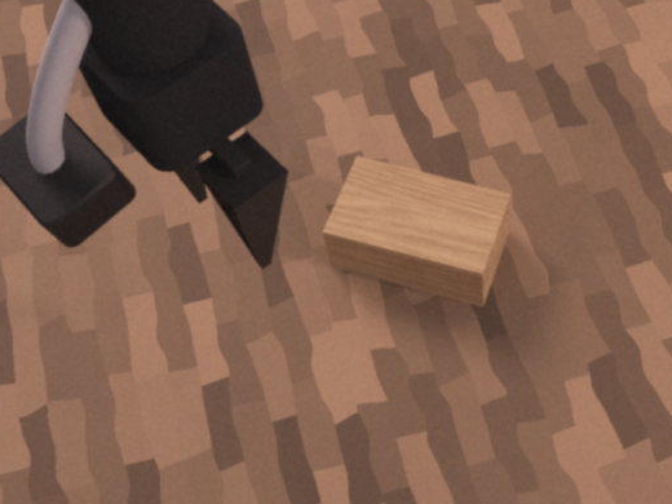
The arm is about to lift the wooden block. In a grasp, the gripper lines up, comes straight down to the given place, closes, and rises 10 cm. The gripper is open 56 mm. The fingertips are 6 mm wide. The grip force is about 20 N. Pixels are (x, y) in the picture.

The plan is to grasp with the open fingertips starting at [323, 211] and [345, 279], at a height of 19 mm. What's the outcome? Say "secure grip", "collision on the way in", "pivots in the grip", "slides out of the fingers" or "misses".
slides out of the fingers
